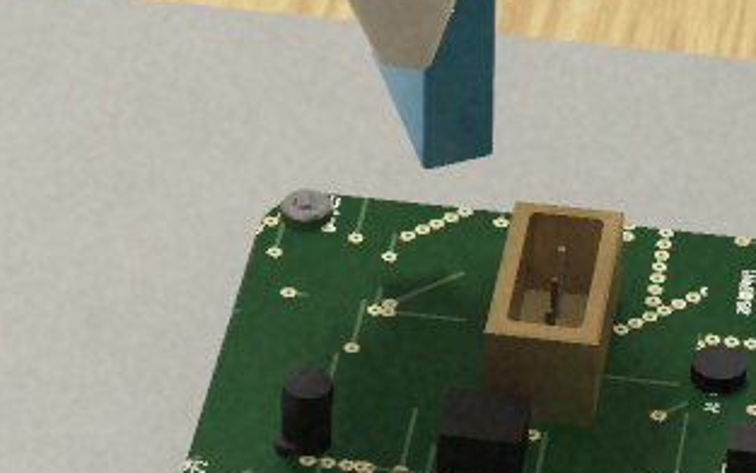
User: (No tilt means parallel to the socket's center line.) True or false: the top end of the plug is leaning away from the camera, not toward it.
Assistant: False
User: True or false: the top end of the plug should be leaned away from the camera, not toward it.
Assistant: True
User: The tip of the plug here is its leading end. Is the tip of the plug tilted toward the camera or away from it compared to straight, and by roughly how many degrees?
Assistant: Away from the camera, 10°
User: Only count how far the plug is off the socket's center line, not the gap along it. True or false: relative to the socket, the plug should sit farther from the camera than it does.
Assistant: False
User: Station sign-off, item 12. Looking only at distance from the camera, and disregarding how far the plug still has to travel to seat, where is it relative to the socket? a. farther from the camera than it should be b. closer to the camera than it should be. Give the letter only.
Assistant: a
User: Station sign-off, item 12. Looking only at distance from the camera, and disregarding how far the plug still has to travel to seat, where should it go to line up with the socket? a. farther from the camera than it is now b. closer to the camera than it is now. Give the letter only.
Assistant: b
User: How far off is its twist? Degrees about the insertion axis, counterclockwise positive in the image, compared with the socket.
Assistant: +26
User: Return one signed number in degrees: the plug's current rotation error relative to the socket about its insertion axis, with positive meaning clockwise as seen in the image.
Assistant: -26
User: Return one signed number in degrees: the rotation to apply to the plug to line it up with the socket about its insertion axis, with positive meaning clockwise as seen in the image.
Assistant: 26
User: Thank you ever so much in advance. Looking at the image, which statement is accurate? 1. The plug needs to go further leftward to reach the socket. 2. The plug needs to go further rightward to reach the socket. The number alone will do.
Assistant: 2
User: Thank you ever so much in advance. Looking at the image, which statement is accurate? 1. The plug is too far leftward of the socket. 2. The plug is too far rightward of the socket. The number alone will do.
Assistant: 1
